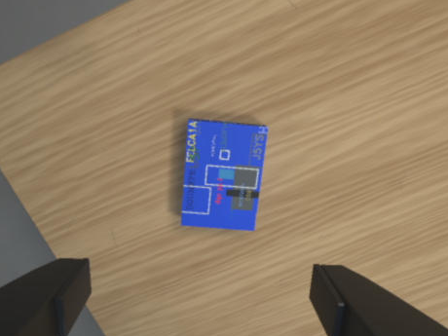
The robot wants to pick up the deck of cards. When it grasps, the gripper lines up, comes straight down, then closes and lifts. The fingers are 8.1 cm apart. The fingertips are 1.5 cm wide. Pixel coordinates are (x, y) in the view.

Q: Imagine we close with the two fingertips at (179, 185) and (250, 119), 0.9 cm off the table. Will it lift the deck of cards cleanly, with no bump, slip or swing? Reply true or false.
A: false
